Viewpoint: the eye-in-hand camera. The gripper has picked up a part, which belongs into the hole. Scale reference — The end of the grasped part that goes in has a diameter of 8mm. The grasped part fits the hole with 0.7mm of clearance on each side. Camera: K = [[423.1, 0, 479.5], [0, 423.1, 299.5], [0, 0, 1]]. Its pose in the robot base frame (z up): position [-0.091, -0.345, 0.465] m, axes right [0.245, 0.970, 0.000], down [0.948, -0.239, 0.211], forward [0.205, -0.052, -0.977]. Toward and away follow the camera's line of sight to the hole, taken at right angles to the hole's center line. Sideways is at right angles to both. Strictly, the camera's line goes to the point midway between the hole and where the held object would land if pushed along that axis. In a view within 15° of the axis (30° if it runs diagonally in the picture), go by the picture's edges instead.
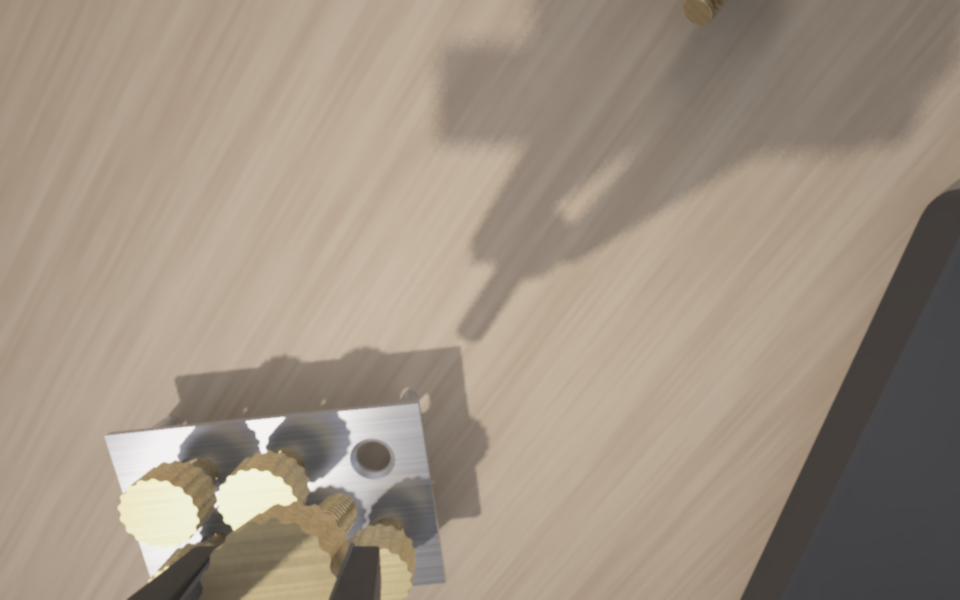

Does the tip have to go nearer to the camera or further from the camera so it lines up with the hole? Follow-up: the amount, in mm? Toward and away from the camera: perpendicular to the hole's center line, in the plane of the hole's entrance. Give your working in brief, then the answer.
Tip at [339, 512], hole at [372, 459]
Gap along the axis ≈ 25.2 mm
Pushed straight in, it lands at [369, 446]
Its miss has a component of 10.5 px nearer to the camera
Scale that way ≈ 3.32 px/mm
Offset = 10.5 / 3.32 = 3.2 mm
So: Further, 3.2 mm
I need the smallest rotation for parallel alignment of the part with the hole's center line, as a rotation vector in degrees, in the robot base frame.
[5, 19, 0]
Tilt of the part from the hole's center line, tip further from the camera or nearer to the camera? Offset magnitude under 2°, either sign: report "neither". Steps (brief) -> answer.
If it were straight, the part would be seen about 42° from end-on
It's seen about 24° from end-on
Its back end leans 42 - 24 = 18° nearer to the camera, so its tip points further from the camera
So: Further
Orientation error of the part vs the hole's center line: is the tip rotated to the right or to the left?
Right
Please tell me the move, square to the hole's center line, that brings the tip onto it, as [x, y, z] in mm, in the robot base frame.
[3.8, -0.3, 0.0]
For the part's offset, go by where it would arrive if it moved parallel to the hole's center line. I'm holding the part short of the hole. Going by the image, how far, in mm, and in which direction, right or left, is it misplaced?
2.1 mm, left
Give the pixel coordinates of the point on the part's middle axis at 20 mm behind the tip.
[300, 555]
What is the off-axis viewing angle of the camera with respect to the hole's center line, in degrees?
35°
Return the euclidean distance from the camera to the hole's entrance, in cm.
12.6 cm
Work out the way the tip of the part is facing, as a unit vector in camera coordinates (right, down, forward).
[-0.01, 0.14, 0.99]
